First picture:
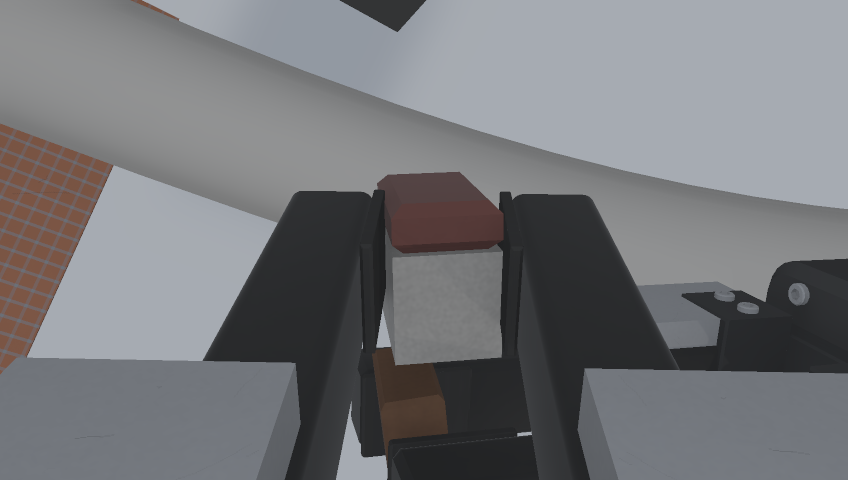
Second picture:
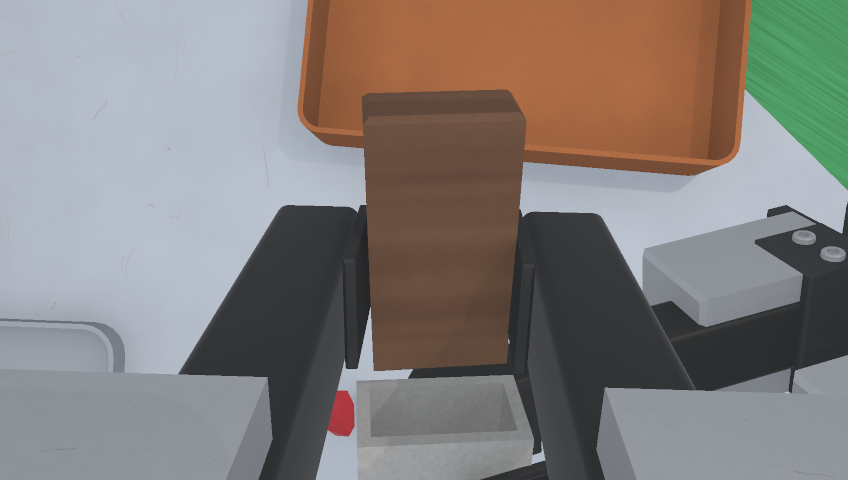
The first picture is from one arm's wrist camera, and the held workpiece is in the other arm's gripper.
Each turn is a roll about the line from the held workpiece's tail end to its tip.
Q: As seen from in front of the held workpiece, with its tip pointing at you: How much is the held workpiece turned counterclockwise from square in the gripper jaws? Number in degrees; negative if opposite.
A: -7
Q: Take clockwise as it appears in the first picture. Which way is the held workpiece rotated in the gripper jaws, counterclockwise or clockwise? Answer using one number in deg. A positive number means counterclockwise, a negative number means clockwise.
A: -7
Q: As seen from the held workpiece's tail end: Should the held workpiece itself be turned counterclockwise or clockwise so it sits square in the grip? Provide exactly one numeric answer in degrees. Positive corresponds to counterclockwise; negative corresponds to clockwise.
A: -7
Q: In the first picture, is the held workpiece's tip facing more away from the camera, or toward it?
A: Toward
